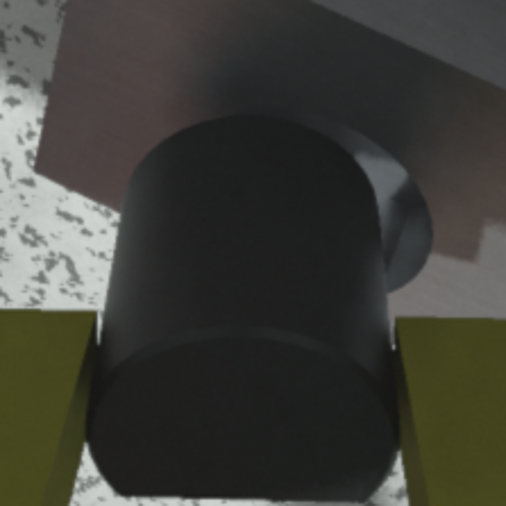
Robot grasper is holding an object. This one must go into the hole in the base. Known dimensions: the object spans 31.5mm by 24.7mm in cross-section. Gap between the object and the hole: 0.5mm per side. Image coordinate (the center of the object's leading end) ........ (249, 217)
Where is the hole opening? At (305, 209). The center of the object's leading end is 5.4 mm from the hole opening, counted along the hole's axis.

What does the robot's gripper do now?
Swing the object's back end 16° left and 13° away from the camera, pivoting on its leading end. Turn it 17° clockwise, as seen from its back end. Shift the object 5.8 mm right. Then push it straight in.
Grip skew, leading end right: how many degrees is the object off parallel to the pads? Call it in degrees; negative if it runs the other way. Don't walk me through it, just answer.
0
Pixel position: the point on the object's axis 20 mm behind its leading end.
(245, 332)
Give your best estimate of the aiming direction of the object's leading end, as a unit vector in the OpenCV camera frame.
[0.04, -0.57, 0.82]
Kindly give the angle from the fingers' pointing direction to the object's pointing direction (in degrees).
16
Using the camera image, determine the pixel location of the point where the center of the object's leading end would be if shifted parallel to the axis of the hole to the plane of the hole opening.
(264, 188)
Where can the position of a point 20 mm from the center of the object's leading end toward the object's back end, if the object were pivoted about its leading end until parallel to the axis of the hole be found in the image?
(187, 339)
